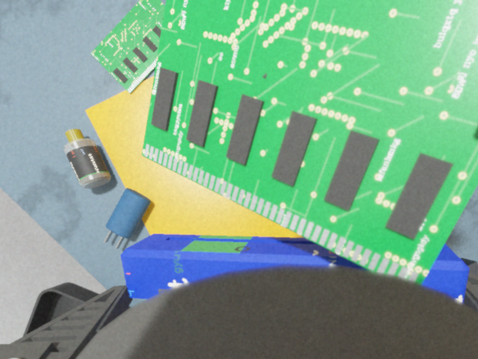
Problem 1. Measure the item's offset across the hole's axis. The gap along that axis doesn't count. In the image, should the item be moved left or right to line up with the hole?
Right

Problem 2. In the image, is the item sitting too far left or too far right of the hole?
Left

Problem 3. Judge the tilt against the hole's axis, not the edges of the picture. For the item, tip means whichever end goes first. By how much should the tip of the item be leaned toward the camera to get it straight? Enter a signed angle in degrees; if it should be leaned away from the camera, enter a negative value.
3°

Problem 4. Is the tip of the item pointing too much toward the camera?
No

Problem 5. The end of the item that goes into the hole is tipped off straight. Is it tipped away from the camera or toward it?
away

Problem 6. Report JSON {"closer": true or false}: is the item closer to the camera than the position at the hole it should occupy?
{"closer": true}

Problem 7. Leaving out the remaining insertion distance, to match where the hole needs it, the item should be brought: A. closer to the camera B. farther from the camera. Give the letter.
B

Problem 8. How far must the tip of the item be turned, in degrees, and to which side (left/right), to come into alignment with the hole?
19 degrees, right

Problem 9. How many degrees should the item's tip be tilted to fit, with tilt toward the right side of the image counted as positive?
19°
